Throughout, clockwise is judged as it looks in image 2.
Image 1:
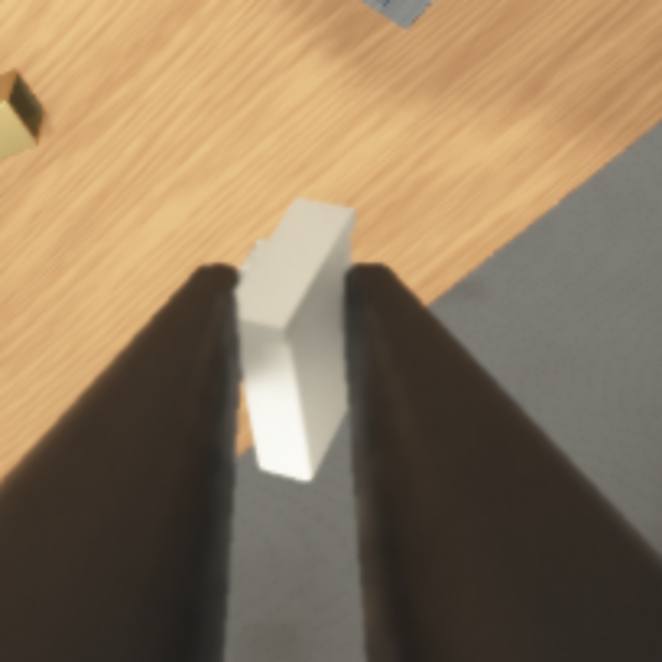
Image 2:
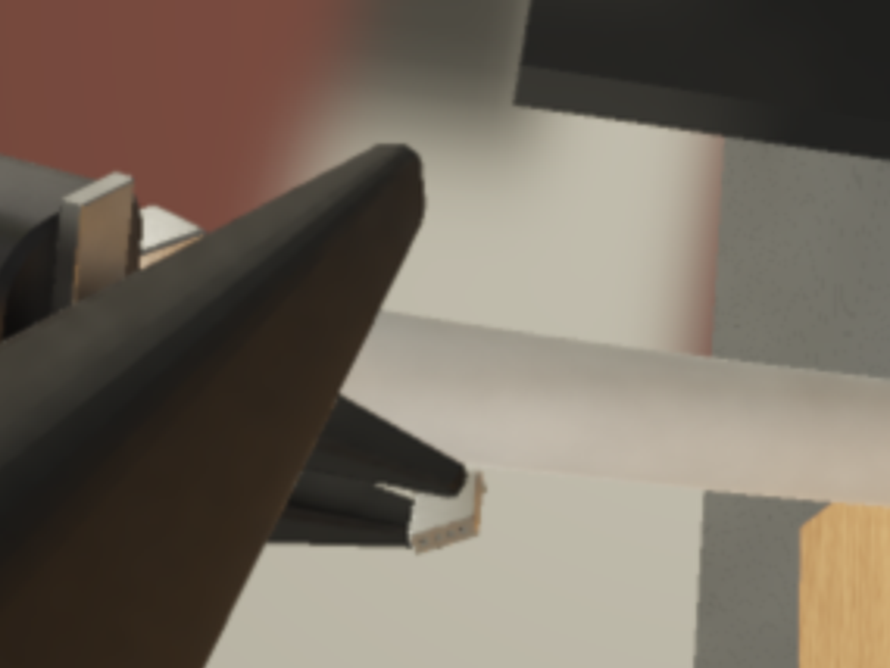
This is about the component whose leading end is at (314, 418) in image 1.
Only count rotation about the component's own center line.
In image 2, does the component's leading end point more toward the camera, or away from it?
toward
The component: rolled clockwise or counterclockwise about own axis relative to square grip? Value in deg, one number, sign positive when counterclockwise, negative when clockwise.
24
